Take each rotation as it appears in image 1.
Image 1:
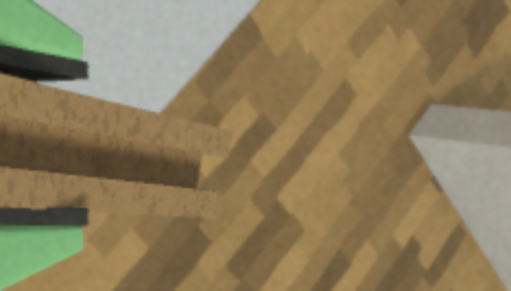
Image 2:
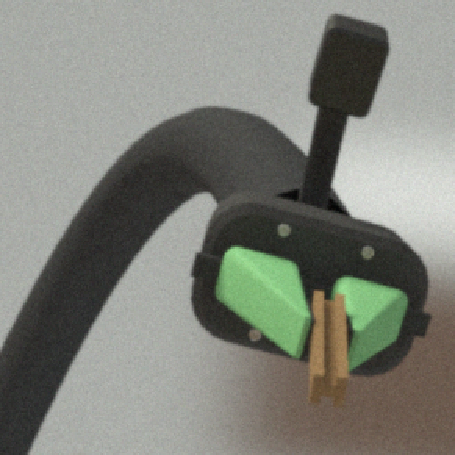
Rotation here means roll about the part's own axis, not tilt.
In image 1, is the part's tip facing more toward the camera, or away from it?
Away

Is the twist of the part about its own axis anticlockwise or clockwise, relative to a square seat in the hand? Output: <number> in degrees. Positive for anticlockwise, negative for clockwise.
-9
